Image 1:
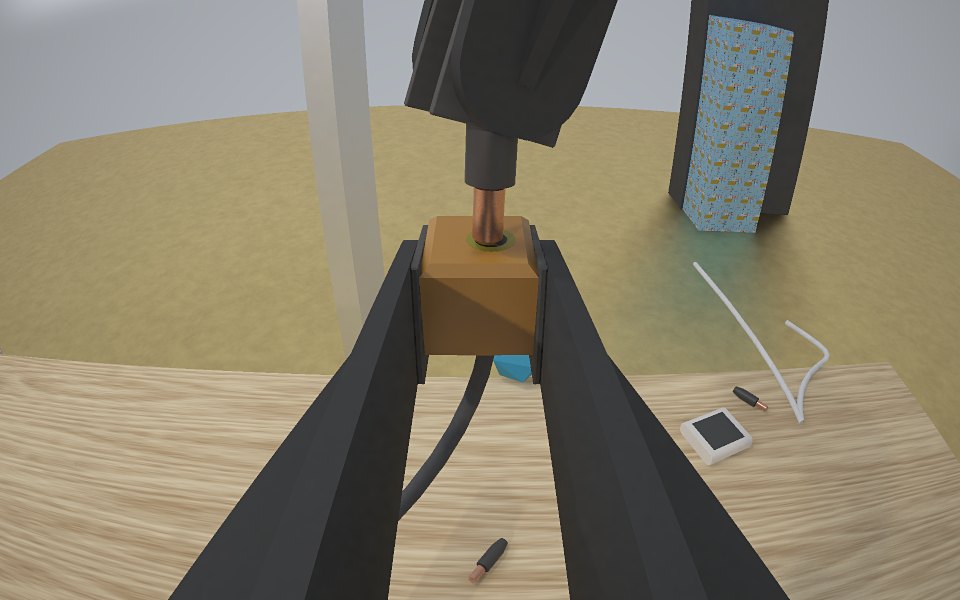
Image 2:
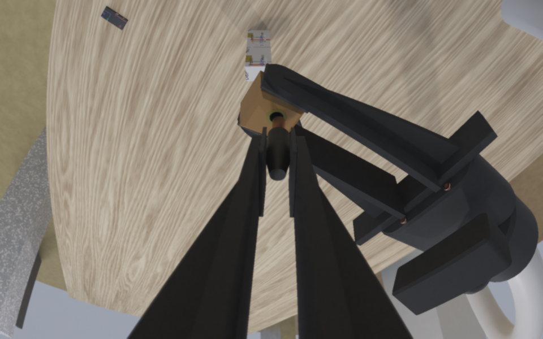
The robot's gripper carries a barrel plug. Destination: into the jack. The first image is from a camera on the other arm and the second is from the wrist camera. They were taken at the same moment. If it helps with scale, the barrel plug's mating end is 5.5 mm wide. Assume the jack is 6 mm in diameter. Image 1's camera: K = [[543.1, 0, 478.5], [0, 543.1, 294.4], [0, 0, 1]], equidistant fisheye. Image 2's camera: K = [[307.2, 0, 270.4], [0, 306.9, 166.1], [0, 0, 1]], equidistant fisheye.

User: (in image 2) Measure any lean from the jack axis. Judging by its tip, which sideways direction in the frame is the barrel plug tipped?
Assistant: Right

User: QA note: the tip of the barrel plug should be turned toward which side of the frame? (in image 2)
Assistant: Left

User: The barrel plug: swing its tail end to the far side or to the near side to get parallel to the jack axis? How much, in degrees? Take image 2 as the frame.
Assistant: far side, 5°

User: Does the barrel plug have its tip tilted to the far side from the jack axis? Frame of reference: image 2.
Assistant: yes

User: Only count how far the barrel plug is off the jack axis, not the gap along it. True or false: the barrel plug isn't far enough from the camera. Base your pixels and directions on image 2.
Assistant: False

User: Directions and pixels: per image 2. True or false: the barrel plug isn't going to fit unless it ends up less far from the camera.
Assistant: True
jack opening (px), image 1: (490,239)
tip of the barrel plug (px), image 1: (487,241)
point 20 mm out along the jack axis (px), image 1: (492,133)
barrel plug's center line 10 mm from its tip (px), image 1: (489,187)
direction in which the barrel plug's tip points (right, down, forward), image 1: [-0.04, 0.88, 0.47]
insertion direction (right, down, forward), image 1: [0.00, 0.82, 0.57]
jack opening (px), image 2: (276,117)
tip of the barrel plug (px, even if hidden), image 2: (278,120)
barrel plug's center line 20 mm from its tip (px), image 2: (278,150)
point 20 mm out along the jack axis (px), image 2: (279,150)
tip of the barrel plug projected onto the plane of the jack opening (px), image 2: (278,119)
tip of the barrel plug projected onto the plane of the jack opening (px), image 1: (487,243)
